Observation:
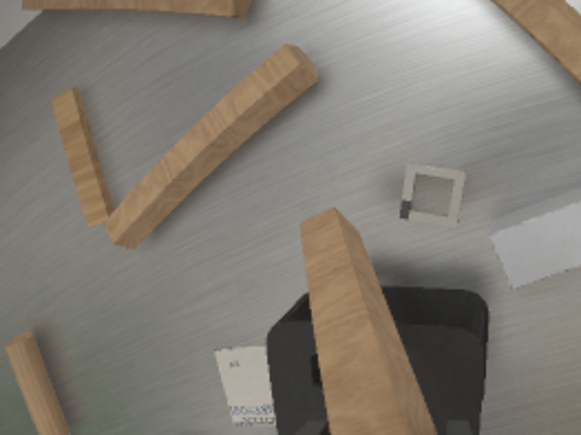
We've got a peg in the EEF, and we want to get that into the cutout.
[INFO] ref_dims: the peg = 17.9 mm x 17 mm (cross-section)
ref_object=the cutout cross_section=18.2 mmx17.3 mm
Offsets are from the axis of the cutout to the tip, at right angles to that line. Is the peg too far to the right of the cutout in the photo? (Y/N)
Y
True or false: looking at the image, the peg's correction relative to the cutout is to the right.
False
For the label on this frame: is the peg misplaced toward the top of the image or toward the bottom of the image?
Top
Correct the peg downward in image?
Yes
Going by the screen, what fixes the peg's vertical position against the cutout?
Bring it lower
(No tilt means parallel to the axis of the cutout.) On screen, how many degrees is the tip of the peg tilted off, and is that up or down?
9°, up
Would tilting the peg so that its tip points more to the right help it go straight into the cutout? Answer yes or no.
yes
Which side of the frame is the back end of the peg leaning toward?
Right
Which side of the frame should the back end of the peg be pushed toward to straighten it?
Left
